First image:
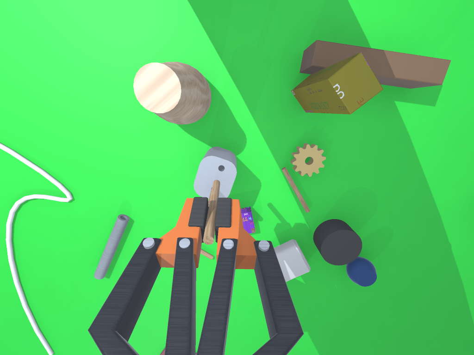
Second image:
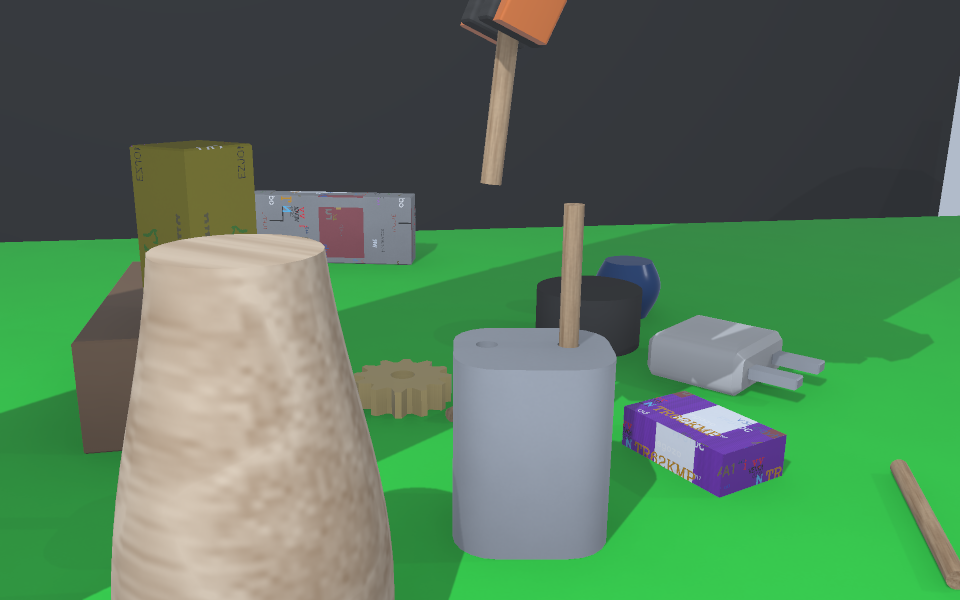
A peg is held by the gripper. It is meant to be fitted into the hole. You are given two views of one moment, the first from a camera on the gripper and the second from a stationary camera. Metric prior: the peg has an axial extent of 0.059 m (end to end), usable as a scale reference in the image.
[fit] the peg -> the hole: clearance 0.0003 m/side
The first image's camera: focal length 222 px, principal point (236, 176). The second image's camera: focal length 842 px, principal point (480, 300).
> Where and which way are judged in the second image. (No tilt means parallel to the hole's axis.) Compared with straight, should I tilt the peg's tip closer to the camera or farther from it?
Farther from the camera.
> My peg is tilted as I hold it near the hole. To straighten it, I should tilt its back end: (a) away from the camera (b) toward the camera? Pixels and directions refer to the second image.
b
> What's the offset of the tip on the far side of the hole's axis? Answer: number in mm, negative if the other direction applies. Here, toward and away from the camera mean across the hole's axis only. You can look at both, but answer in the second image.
-1.0
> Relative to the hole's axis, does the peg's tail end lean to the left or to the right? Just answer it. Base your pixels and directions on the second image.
Right
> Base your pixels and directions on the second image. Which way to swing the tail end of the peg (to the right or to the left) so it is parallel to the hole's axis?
Left
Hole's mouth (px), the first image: (221, 168)
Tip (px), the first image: (216, 183)
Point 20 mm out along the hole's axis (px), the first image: (220, 174)
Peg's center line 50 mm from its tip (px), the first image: (210, 227)
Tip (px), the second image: (490, 183)
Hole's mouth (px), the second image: (486, 344)
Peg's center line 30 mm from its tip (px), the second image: (506, 51)
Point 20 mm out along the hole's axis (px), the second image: (488, 265)
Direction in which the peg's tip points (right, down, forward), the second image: [-0.12, 0.97, 0.21]
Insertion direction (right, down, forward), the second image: [-0.01, 0.97, 0.26]
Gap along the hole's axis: 39.9 mm
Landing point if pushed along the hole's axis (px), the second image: (488, 345)
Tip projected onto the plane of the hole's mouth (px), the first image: (220, 168)
